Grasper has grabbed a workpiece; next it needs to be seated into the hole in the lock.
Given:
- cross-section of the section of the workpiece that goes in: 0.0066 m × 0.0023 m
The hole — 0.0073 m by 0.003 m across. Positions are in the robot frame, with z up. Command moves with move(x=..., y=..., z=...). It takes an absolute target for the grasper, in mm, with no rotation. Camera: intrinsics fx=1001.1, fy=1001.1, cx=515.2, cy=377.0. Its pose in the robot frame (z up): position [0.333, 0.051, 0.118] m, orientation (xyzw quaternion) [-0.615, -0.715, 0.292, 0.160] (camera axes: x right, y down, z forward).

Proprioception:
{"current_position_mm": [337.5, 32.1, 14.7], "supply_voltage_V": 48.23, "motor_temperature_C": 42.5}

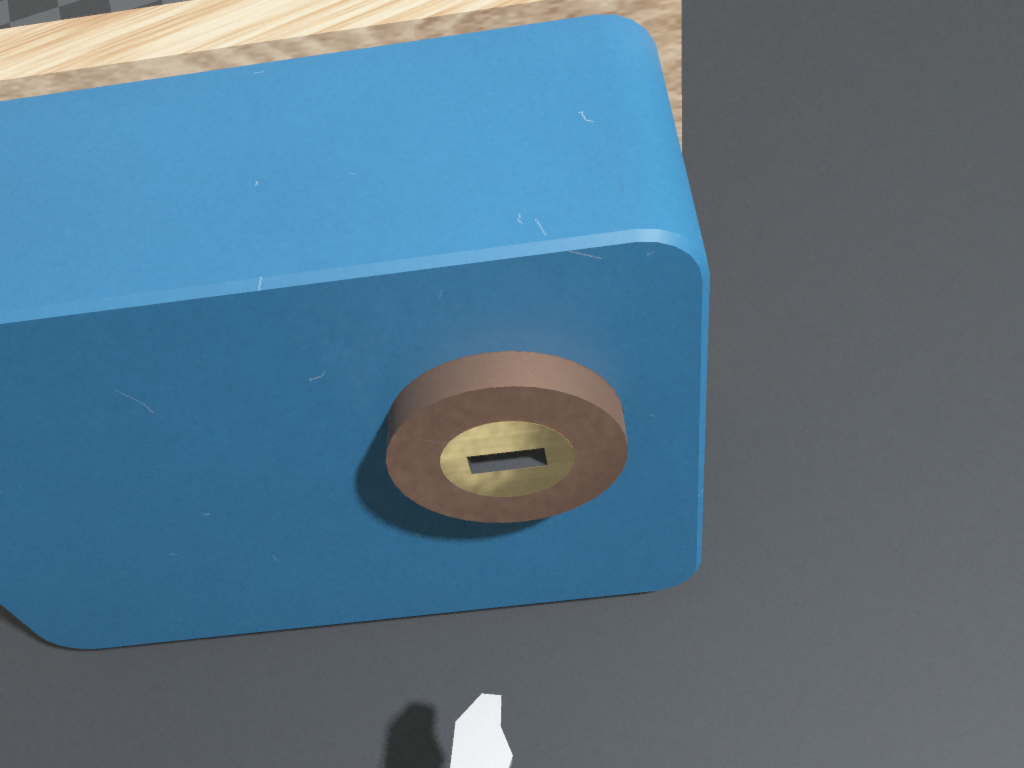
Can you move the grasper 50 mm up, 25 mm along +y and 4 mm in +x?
move(x=341.5, y=57.1, z=64.7)
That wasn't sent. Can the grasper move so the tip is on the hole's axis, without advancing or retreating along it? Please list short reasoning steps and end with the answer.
Now at [337.5, 32.1, 14.7]
Move by [-1.3, 5.1, 21.9]
x: 337.5 - 1.3 = 336.2
y: 32.1 + 5.1 = 37.2
z: 14.7 + 21.9 = 36.6
So: move(x=336.2, y=37.2, z=36.6)
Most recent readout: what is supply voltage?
48.23 V
